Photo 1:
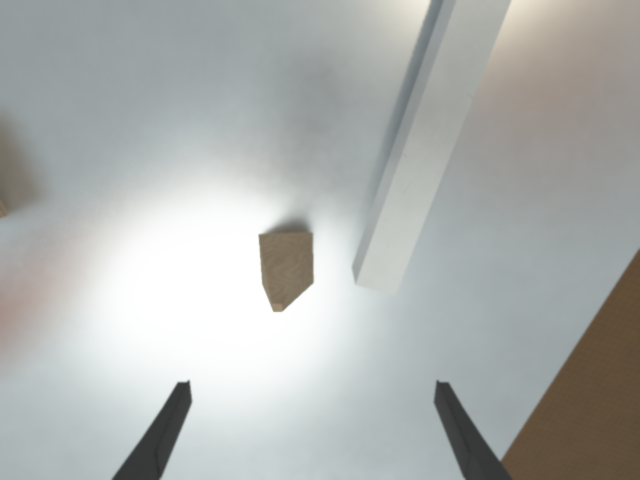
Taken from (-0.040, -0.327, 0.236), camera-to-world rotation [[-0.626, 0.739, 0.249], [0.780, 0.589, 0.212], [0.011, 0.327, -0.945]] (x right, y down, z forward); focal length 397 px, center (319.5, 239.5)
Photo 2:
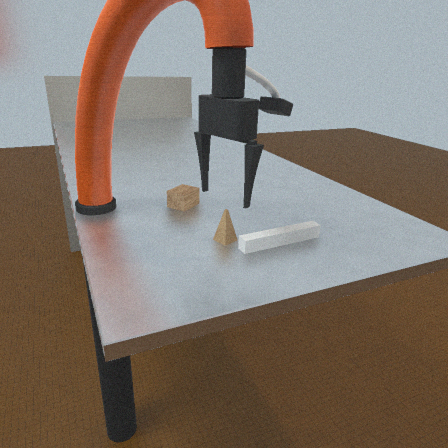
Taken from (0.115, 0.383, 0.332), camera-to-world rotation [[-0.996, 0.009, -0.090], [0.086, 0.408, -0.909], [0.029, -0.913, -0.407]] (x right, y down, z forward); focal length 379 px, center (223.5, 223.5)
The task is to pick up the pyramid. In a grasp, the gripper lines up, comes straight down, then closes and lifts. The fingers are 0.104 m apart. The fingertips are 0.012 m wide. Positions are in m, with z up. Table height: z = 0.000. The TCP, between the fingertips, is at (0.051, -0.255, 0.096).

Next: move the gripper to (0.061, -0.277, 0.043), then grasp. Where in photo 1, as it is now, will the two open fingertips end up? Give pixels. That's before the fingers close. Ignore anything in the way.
(175, 314) and (365, 315)

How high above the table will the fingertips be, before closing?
0.043 m

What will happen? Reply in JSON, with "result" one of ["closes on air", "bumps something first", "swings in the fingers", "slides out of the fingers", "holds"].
{"result": "closes on air"}

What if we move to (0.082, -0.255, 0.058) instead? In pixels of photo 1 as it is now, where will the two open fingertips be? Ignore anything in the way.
(181, 378) and (375, 379)

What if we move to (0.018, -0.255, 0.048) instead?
(253, 285) and (453, 286)

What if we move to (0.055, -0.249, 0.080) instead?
(207, 377) and (428, 378)
